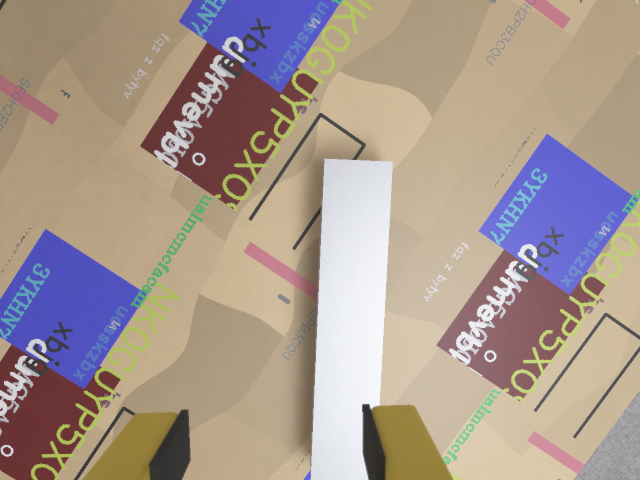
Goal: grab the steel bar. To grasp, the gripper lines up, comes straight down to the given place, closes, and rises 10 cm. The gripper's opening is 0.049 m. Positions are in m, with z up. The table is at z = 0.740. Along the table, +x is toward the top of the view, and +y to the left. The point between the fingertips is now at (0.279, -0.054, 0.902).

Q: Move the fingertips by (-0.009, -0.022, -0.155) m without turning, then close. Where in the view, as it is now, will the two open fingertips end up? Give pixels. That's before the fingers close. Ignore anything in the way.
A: (288, 322) and (367, 320)

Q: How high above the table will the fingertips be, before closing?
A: 0.007 m

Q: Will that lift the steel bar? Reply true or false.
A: false

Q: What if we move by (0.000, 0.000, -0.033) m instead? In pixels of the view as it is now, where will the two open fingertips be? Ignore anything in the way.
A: (213, 387) and (351, 383)

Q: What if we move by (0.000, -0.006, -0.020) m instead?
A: (224, 402) and (373, 398)
